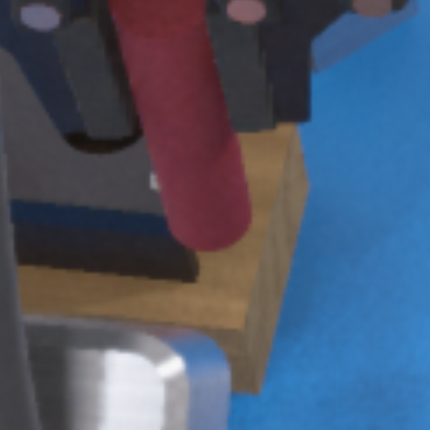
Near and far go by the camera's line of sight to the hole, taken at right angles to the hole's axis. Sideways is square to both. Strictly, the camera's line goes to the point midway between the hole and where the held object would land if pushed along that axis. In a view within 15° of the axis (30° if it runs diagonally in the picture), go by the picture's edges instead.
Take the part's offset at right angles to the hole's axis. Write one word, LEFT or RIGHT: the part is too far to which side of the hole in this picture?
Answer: RIGHT

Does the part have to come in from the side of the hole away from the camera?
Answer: No

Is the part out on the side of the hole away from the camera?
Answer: No

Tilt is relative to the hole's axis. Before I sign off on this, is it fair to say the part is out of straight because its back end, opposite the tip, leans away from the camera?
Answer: No

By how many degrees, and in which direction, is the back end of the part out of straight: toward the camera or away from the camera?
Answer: 5°, toward the camera

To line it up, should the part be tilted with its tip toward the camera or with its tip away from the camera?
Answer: Tilt it 5° with its tip toward the camera.
